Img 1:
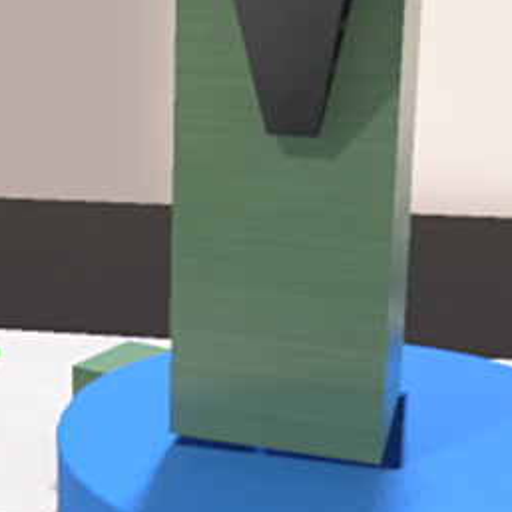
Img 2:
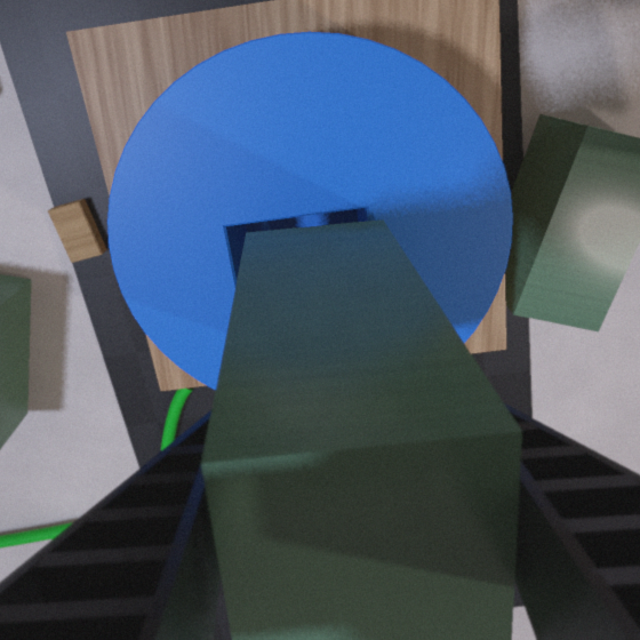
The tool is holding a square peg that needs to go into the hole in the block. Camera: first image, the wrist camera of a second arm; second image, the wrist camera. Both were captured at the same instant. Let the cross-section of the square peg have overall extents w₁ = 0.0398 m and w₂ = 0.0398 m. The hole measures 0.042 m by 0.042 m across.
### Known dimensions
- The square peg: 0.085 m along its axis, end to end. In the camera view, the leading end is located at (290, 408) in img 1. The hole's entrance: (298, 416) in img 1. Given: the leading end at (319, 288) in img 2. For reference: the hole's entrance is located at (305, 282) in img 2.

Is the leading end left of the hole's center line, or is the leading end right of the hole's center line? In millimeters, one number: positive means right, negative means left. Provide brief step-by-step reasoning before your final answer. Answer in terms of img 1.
Leading end at (290, 408), hole at (298, 416)
Gap along the axis ≈ 3.3 mm
Pushed straight in, it lands at (290, 423)
Its miss has a component of 8.0 px left
Scale that way ≈ 4.95 px/mm
Offset = 8.0 / 4.95 = 1.6 mm
Answer: -1.6
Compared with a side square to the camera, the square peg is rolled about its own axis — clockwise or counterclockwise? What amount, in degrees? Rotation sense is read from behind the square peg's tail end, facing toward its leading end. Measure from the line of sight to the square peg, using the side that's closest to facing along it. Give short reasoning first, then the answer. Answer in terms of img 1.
Across its leading end, its midline runs from (195, 395) to (391, 421)
Square to the camera, that would run from (192, 401) to (391, 415)
So it's rolled about 10° clockwise
Answer: Clockwise, 10°
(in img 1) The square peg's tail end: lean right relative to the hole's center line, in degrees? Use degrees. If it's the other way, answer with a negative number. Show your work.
Leading end at (290, 408)
50 mm back along its center line: (299, 165)
If it were straight, that would be at (298, 163)
The difference has a component of 1.7 px right
At about 5.19 px/mm, that's 1.7 / 5.19 = 0.3 mm
Its tail end leans asin(0.3 / 50) = 0° that way
Answer: 0
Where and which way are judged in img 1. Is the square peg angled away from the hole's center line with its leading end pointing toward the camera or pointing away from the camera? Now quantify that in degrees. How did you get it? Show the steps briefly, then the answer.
If it were straight, the square peg would be seen about 70° from end-on
It's seen about 67° from end-on
Its tail end leans 70 - 67 = 3° toward the camera, so its leading end points away from the camera
Answer: Away, 3°
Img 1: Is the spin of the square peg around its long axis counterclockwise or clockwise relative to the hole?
Clockwise
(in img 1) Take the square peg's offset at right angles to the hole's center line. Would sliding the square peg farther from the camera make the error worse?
No
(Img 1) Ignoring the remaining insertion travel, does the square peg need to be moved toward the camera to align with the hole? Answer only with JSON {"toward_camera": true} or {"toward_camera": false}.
{"toward_camera": false}
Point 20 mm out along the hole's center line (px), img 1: (301, 322)
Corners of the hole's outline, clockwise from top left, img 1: (217, 374), (406, 393), (399, 469), (176, 443)
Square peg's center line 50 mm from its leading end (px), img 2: (339, 398)
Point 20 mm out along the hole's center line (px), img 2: (306, 315)
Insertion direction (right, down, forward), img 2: [0.00, -0.29, 0.96]
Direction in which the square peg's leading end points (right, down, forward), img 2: [-0.04, -0.27, 0.96]
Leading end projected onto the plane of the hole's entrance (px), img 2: (319, 283)
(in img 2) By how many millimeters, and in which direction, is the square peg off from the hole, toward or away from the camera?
0.8 mm away from the camera
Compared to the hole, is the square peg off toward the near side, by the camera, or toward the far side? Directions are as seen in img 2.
Toward the far side, 0.8 mm.
